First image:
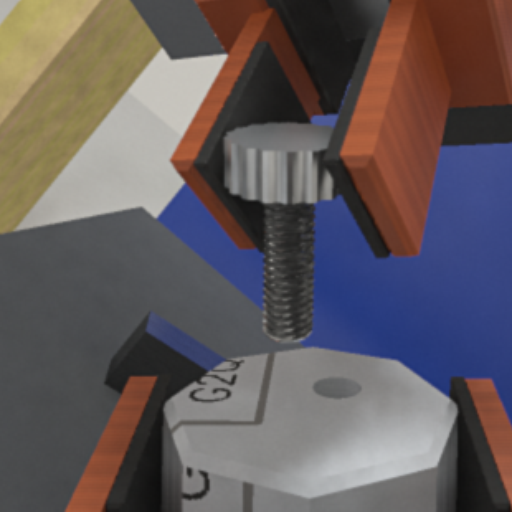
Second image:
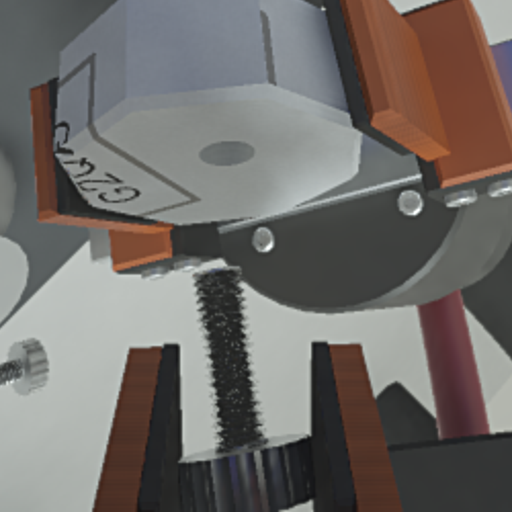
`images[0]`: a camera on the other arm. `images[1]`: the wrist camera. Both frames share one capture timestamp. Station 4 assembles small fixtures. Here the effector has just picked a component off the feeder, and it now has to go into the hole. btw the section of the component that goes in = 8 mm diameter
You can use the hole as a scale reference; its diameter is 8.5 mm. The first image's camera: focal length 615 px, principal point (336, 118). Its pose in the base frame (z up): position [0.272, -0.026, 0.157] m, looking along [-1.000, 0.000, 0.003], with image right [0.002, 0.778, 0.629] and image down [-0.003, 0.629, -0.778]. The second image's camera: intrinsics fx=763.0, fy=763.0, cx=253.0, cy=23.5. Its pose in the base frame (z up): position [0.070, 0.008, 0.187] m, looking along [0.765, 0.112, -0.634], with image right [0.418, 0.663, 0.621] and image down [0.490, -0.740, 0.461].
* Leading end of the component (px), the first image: (288, 330)
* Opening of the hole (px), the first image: (336, 387)
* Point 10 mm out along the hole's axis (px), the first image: (338, 329)
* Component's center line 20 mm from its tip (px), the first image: (289, 208)
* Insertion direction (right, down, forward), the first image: [-0.02, 1.00, 0.00]
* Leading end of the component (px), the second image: (216, 270)
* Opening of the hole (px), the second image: (227, 153)
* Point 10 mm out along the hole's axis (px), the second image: (231, 218)
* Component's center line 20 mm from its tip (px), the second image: (237, 415)
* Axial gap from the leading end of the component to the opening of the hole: 13.3 mm
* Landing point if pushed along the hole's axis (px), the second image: (211, 188)
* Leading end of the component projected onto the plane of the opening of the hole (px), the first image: (286, 415)
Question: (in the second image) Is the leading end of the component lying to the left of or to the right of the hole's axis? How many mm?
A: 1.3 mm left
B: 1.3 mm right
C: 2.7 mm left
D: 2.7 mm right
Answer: C
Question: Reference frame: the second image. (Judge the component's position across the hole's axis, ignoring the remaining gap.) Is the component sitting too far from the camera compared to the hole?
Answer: Yes
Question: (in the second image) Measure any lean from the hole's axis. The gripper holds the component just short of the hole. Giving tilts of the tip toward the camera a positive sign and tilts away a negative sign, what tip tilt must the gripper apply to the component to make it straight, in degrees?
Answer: -10°
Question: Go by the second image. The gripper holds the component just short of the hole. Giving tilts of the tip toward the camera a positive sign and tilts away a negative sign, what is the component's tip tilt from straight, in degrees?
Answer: +10°
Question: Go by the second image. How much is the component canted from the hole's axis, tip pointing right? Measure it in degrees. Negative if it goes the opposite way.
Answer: -5
